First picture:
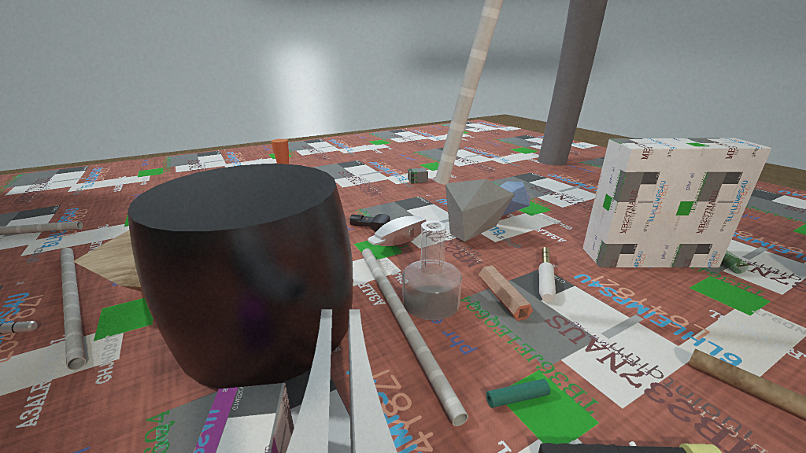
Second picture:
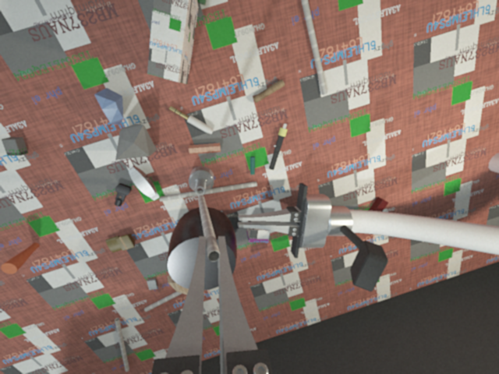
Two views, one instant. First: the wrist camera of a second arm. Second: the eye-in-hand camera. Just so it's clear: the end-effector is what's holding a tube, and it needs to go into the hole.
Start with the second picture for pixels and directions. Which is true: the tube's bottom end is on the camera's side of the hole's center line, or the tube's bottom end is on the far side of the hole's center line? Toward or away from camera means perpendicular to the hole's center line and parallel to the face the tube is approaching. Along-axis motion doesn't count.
Camera's side

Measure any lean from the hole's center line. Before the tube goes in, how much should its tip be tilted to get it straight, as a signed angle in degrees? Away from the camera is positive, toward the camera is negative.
-12.5°

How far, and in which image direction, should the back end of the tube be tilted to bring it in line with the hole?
4.2° to the left

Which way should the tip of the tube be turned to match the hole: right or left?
Right
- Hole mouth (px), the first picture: x=433, y=225
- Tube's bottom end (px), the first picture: x=441, y=181
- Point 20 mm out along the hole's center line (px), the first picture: x=434, y=195
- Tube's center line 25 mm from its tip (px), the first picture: x=453, y=139
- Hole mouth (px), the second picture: x=200, y=191
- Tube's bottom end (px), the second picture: x=201, y=197
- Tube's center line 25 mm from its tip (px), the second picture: x=202, y=202
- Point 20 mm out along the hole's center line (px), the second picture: x=199, y=196
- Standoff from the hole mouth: 0.0294 m
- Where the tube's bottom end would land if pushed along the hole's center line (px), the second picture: x=202, y=189
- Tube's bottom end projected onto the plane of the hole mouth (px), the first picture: x=439, y=227
